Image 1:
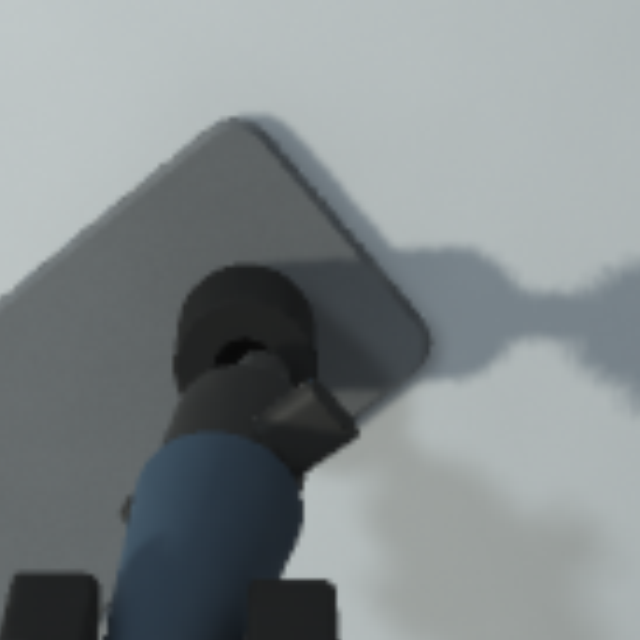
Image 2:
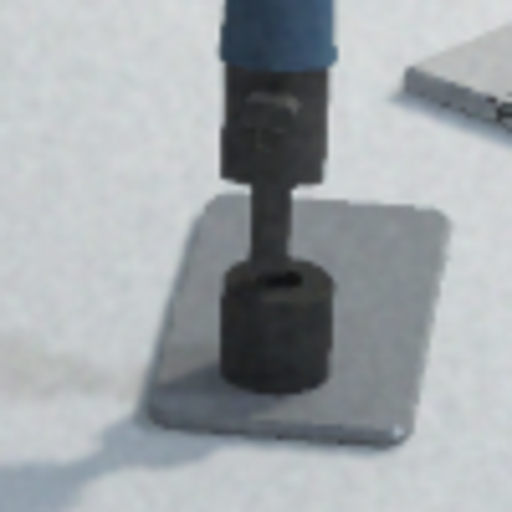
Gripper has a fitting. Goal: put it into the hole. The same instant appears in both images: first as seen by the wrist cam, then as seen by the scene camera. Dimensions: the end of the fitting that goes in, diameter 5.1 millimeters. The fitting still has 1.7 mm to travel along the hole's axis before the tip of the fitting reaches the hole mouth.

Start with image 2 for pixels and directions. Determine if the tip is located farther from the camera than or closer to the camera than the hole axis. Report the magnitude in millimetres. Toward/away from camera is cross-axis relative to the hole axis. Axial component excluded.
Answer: closer, 1 mm
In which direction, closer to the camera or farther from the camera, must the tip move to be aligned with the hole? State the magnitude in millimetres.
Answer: farther, 1 mm
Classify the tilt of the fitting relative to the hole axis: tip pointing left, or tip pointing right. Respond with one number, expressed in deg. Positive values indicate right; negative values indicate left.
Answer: 0
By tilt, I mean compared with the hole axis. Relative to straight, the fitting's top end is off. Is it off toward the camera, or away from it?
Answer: away
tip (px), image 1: (262, 373)
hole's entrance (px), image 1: (245, 367)
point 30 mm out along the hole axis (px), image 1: (242, 477)
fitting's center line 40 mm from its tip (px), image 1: (190, 591)
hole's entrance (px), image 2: (278, 278)
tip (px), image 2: (269, 269)
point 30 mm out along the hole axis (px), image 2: (287, 53)
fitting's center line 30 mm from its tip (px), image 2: (278, 28)
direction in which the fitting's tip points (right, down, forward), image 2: [-0.03, 0.90, 0.44]
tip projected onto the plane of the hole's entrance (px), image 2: (268, 282)
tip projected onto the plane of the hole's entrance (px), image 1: (262, 367)
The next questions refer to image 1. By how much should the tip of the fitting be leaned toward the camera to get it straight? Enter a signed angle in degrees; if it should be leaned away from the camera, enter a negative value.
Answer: -8°
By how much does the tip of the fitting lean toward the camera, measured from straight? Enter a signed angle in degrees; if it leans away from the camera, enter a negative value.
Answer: 8°
